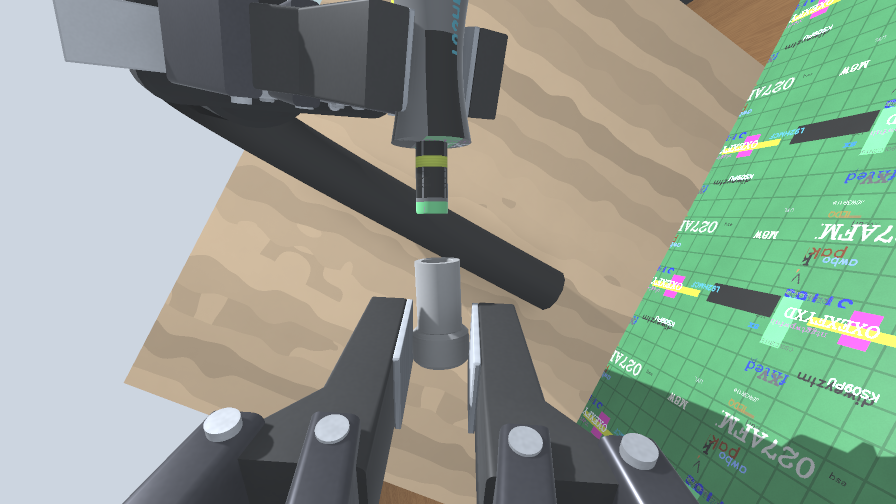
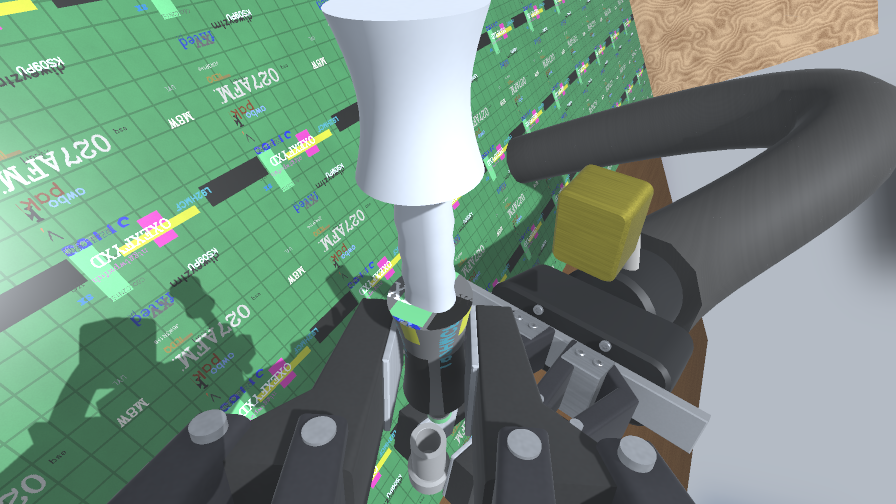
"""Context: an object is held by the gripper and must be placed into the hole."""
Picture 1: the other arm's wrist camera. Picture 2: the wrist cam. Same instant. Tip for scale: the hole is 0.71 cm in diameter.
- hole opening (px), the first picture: (437, 260)
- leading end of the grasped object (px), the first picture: (432, 213)
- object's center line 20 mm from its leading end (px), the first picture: (431, 118)
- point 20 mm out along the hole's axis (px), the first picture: (433, 171)
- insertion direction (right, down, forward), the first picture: [0.04, 0.99, 0.14]
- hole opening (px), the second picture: (428, 440)
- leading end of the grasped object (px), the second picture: (439, 412)
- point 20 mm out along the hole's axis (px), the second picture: (427, 405)
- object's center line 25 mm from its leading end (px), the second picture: (435, 359)
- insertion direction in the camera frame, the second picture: [-0.01, 0.75, 0.67]
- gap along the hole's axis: 11 mm
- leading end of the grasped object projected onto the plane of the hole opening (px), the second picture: (439, 430)
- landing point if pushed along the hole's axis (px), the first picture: (434, 263)
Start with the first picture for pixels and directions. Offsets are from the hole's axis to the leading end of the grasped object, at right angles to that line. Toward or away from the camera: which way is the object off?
Toward the camera
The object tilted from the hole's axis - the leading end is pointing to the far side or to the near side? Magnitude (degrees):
1° to the near side
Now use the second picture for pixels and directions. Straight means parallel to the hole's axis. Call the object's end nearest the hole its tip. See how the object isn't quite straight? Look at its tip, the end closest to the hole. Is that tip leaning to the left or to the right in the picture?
Right
